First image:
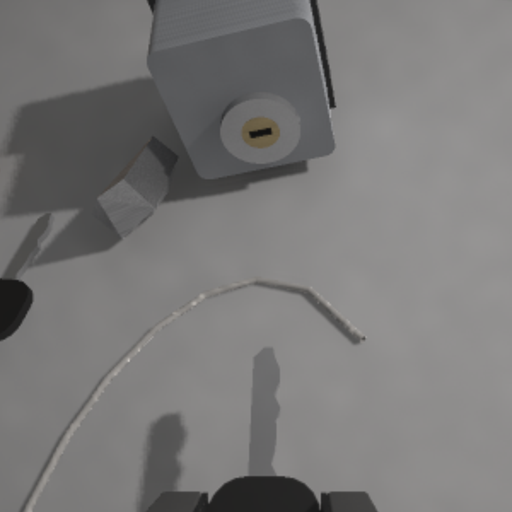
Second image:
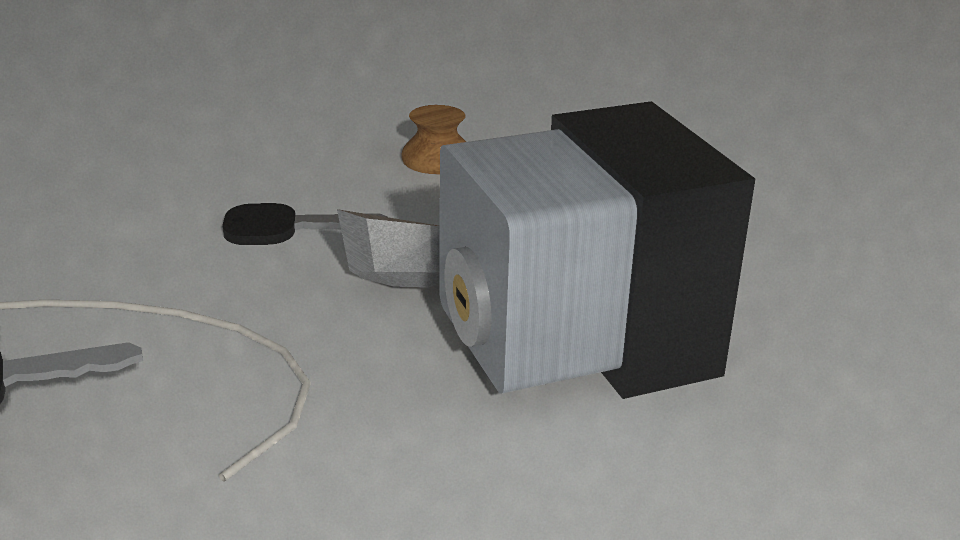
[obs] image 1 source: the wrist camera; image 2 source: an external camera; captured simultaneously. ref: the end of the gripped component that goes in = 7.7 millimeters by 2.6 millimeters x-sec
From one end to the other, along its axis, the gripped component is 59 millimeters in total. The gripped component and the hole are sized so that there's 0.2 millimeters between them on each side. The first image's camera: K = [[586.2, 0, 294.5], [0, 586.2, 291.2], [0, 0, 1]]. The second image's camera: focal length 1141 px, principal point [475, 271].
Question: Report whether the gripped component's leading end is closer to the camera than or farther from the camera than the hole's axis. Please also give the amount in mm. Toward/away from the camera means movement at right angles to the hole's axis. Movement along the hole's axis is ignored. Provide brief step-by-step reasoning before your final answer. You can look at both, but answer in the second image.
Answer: The second image: leading end at [142, 354], hole at [461, 297]
The first image: leading end at [268, 349], hole at [260, 133]
Let g be the gap along the axis, d the offset away from the second image's camera, and s the offset downward in the second image
s ≈ -0.6 mm
In the second image it looks 84.4 mm out along the axis: 0.95 g + 0.3 d = 84.4
In the first image it looks -0.2 mm across the axis (right is positive): -0.69 d + 0.72 s = -0.2
Solving: g = 88.9 mm, d = -0.3 mm
So: Closer, 0.3 mm
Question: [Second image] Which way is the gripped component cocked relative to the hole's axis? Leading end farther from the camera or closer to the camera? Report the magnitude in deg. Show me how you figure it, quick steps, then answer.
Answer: If it were straight, the gripped component would be seen about 88° from end-on
It's seen about 91° from end-on
Its tail end leans 91 - 88 = 3° farther from the camera, so its leading end points closer to the camera
So: Closer, 3 degrees
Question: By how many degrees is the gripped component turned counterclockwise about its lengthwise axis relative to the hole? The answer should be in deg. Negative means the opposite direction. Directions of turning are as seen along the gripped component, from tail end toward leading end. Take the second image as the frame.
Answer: -12
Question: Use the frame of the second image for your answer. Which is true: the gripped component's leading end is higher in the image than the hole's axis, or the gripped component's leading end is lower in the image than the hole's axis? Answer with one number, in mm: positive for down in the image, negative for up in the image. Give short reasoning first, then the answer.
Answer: Leading end at [142, 354], hole at [461, 297]
Gap along the axis ≈ 88.6 mm
Pushed straight in, it lands at [461, 295]
Its miss has a component of 2.2 px up in the image
Scale that way ≈ 3.5 px/mm
Offset = 2.2 / 3.5 = 0.6 mm
So: -0.6
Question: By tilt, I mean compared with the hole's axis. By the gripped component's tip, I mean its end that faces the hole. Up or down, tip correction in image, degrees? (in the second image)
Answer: Up 2°
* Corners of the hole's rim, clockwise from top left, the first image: [248, 132], [270, 127], [272, 134], [250, 138]
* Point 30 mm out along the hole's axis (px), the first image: [263, 193]
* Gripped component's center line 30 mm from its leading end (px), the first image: [265, 461]
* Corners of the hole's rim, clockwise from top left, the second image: [456, 286], [466, 300], [466, 309], [456, 295]
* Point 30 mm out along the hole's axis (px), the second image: [359, 316]
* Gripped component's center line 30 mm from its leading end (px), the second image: [20, 372]
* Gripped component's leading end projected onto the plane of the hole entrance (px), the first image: [260, 131]
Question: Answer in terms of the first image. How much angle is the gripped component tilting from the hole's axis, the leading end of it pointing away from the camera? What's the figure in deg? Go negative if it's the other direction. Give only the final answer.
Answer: -1
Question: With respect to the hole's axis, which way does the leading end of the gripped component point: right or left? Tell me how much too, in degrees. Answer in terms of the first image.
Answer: Right, 3 degrees
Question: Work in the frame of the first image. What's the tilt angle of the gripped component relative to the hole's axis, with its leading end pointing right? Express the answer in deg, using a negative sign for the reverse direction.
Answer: +3
